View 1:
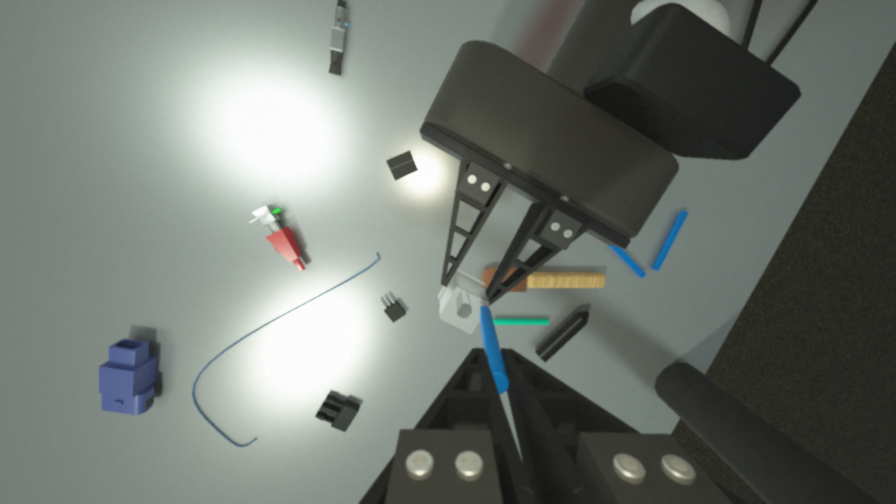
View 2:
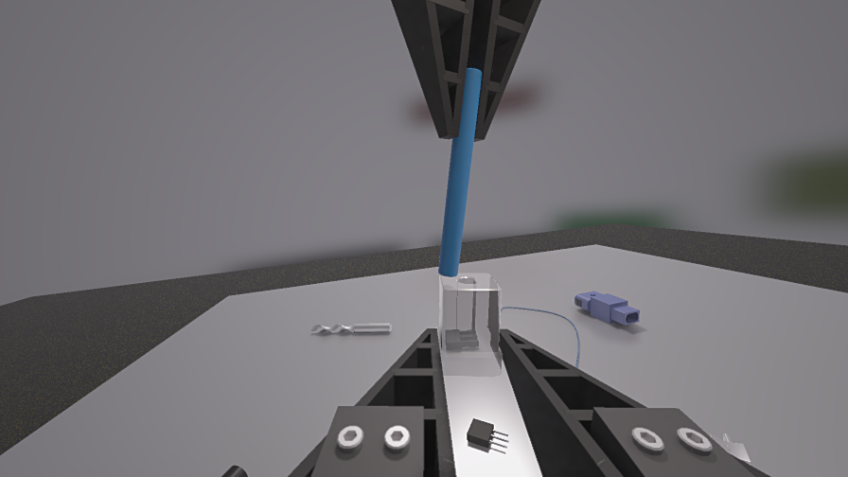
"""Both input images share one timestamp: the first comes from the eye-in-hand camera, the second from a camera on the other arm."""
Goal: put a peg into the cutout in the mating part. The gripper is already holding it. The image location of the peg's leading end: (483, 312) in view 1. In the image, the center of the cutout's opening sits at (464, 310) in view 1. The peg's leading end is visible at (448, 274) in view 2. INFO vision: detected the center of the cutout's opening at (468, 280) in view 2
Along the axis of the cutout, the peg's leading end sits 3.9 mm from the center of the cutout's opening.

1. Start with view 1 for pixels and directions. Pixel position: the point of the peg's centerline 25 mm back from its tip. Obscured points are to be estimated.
(487, 330)

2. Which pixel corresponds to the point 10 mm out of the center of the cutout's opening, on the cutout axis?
(465, 318)

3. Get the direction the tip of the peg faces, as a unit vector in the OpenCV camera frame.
[0.06, -0.13, 0.99]

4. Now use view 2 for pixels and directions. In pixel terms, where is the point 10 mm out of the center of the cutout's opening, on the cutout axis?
(469, 254)

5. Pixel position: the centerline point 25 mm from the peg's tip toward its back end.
(456, 204)

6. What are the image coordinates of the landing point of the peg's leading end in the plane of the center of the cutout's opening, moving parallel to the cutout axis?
(447, 284)

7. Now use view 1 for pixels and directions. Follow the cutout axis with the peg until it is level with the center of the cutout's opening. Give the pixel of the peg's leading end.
(482, 309)

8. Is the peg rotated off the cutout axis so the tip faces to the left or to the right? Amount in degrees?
2° right

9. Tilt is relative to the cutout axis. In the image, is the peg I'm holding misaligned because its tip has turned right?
Yes

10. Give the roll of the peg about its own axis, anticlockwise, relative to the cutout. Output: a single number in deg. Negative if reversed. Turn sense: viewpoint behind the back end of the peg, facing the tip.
27

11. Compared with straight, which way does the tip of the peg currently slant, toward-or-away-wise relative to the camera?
Away from the camera

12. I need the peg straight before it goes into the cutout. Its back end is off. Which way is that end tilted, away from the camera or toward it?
Toward the camera.

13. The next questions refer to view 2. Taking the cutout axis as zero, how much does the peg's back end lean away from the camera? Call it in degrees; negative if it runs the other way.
-1
